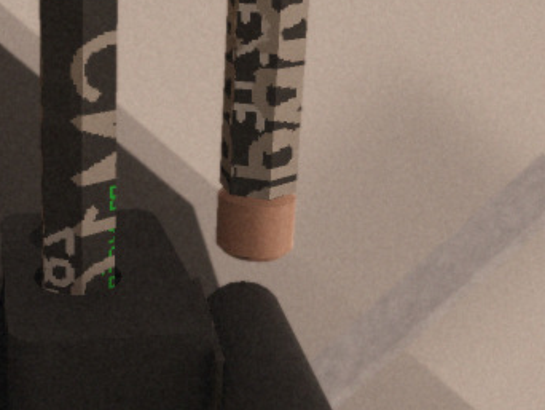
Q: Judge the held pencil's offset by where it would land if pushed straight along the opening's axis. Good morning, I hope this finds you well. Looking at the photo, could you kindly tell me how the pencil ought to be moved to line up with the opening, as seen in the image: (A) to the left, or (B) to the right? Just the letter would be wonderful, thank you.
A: A
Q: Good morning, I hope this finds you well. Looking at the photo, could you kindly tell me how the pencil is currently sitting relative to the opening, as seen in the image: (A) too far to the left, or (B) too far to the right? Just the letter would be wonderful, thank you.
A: B
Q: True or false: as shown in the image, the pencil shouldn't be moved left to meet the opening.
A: False
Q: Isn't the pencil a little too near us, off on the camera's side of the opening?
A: Yes
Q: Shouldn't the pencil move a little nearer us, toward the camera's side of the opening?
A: No
